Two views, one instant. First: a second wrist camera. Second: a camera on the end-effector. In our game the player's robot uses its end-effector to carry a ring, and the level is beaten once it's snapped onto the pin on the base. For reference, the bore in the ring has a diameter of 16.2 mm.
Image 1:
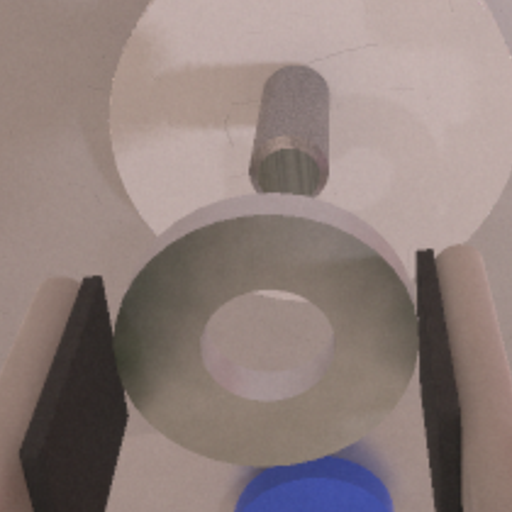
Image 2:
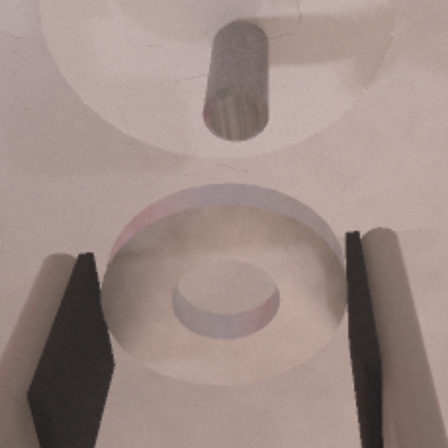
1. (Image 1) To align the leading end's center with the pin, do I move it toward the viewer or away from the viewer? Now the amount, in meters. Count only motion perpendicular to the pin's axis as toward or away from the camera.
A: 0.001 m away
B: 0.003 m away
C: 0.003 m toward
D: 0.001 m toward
B
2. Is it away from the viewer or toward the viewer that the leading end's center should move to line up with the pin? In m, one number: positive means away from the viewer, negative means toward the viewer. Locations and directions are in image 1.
0.003
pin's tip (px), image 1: [288, 176]
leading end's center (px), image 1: [271, 319]
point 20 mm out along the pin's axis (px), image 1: [282, 246]
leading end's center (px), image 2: [227, 276]
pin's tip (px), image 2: [235, 118]
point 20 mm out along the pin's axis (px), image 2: [231, 182]
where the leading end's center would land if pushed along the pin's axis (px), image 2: [237, 129]
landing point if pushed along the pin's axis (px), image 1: [286, 162]
